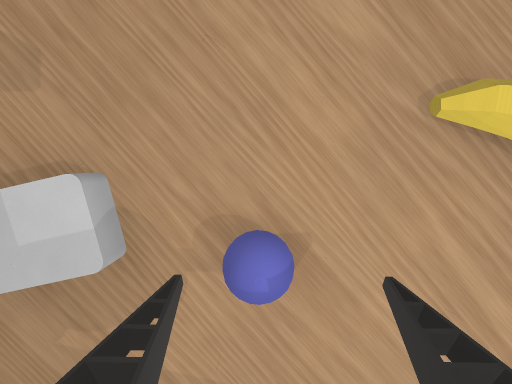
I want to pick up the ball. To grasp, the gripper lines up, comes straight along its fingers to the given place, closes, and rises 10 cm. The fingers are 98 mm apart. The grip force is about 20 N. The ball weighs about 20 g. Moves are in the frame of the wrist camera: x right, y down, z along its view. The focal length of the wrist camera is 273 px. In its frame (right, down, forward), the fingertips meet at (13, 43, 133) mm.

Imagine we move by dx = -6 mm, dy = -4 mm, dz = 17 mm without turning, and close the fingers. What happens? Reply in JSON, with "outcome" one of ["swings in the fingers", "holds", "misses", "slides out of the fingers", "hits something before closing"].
{"outcome": "holds"}

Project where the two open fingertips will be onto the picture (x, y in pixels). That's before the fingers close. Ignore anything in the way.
(180, 262) and (358, 263)

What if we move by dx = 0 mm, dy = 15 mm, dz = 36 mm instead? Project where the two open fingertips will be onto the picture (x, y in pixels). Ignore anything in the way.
(198, 284) and (356, 285)

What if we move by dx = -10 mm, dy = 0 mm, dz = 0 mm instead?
(162, 279) and (362, 281)

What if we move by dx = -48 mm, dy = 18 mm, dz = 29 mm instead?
(115, 294) and (279, 295)
